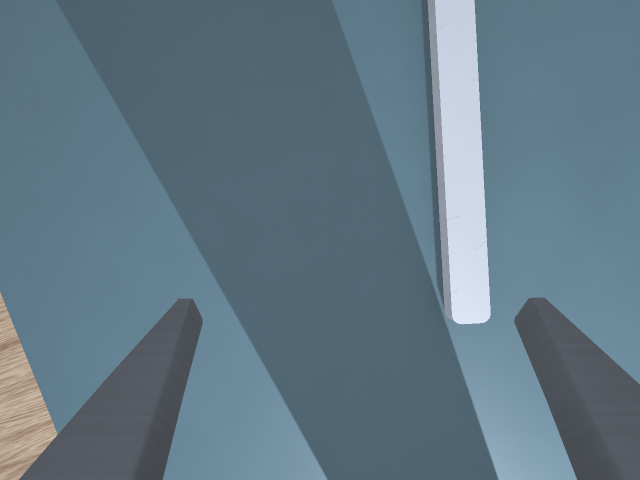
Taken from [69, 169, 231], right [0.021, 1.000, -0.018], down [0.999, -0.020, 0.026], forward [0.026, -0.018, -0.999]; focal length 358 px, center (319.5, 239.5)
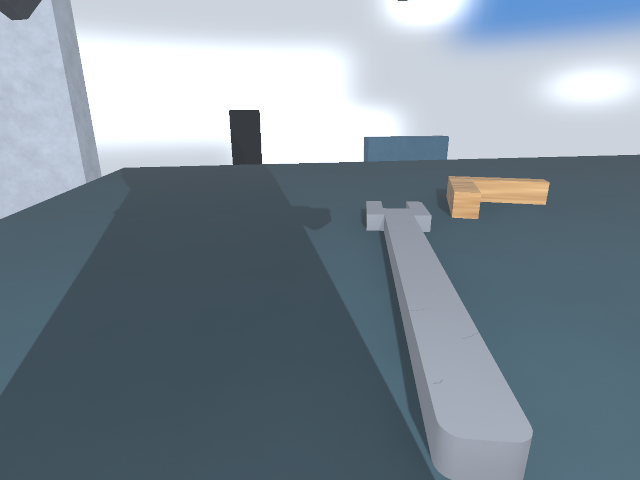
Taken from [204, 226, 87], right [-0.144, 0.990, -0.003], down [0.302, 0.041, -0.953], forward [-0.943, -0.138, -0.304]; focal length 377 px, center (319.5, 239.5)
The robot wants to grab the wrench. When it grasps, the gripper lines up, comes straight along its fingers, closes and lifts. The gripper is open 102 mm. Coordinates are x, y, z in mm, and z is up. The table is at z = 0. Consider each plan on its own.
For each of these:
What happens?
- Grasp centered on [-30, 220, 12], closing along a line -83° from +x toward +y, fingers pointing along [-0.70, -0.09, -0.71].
It's held firmly, and lifts cleanly.
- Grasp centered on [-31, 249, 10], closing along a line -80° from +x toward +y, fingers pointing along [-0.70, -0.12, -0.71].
It's held firmly, and lifts cleanly.
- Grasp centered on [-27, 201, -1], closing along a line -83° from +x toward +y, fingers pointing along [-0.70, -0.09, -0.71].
A finger hits the wrench on the way in.
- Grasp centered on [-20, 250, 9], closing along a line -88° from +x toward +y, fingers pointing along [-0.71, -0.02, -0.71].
It's held firmly, and lifts cleanly.
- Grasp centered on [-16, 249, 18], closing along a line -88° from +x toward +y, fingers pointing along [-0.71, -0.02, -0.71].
It slips out as the fingers close.
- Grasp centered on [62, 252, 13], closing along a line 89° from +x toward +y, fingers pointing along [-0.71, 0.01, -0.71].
It swings in the fingers, since they grip too far from its center of mass.
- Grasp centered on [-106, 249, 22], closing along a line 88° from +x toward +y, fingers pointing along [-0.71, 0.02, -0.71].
The fingers miss it, and close on air.
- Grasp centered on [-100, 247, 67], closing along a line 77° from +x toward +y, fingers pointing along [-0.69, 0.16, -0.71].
The fingers miss it, and close on air.
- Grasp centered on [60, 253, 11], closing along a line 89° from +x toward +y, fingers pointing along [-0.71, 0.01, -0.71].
It swings in the fingers, since they grip too far from its center of mass.
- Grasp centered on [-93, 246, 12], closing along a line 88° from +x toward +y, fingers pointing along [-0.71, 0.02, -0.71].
It swings in the fingers, since they grip too far from its center of mass.
